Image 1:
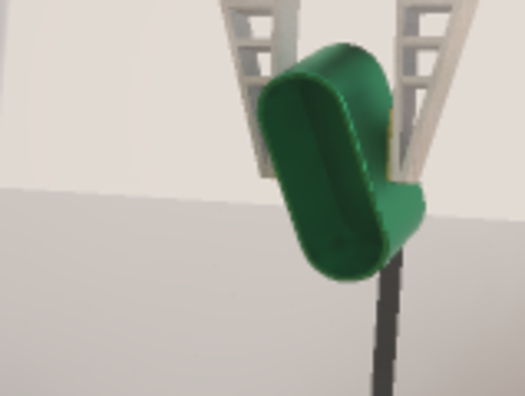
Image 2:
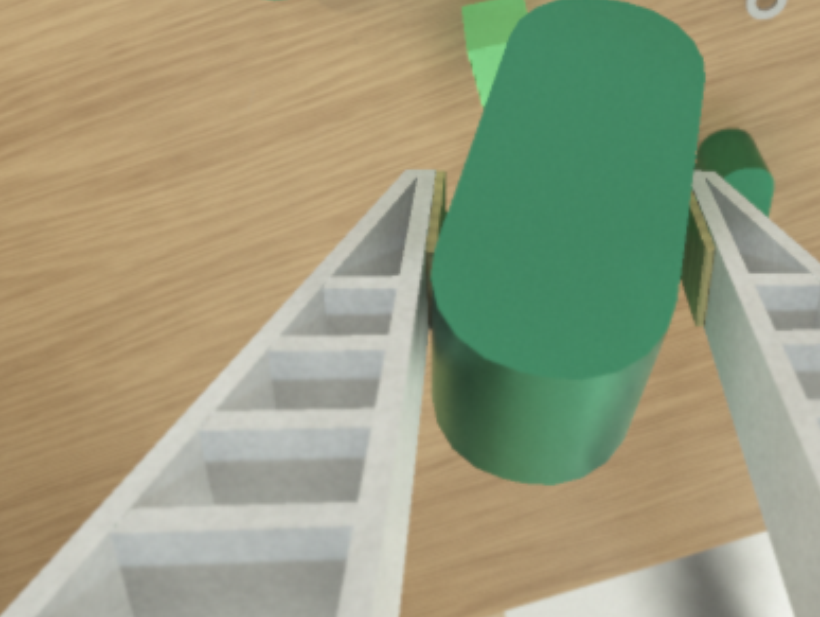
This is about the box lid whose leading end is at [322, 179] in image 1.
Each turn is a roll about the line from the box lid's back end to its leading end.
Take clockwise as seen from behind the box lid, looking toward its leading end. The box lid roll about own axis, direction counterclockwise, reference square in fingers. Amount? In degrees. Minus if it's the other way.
-13
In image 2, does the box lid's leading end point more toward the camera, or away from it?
Away
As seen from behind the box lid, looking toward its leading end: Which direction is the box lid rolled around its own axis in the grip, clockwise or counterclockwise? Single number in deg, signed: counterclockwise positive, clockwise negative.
-13
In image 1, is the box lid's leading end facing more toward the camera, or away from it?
Toward
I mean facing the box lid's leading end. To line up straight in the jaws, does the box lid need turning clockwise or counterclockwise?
Clockwise
